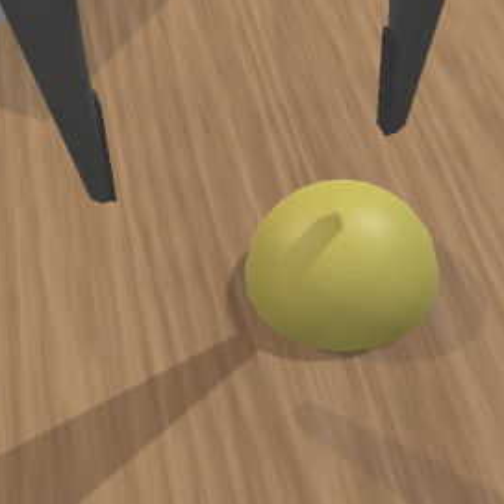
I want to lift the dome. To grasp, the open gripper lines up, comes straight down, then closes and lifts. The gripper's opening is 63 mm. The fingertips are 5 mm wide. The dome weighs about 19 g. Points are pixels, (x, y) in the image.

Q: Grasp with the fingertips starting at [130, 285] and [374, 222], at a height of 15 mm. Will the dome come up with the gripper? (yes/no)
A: no
